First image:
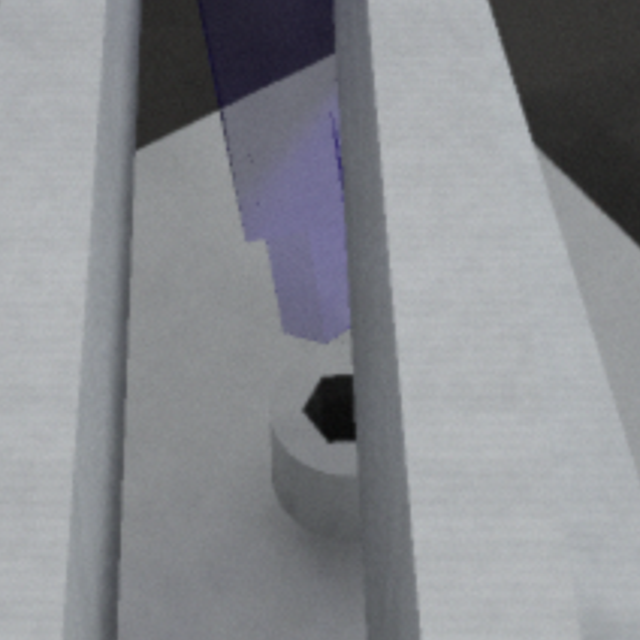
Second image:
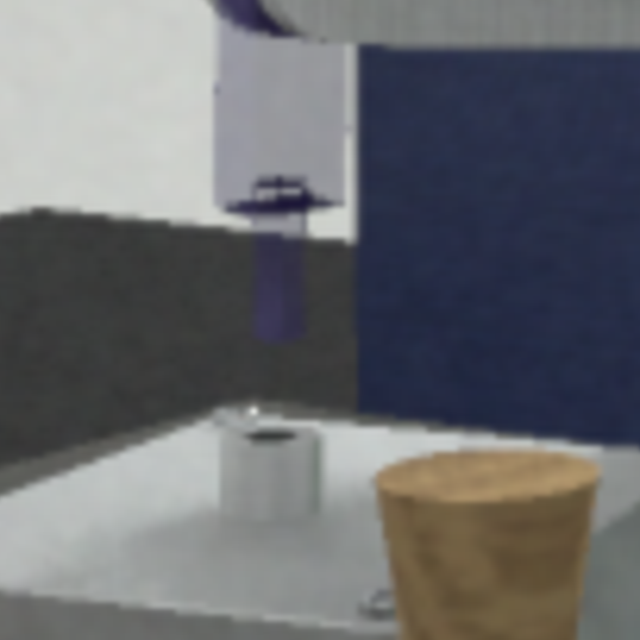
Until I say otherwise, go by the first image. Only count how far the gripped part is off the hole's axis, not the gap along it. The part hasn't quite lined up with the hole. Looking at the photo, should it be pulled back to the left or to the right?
It should be pulled back to the right.
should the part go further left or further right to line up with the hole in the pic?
further right
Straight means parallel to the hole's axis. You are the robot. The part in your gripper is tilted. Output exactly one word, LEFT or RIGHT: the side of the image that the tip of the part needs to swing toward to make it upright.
LEFT
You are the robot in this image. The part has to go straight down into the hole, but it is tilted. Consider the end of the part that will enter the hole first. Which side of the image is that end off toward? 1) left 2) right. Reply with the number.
2
